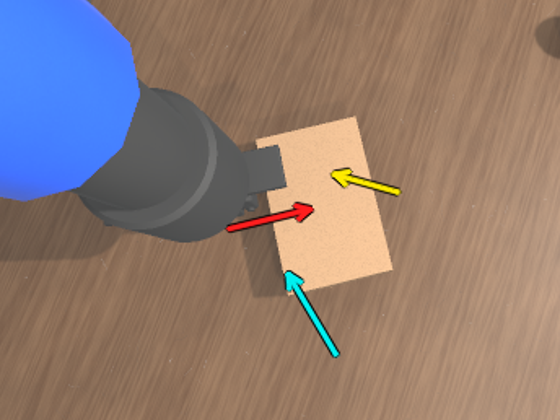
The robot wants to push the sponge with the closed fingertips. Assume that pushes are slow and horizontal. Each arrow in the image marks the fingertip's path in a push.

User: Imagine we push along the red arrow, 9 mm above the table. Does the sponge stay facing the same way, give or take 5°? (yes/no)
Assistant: yes
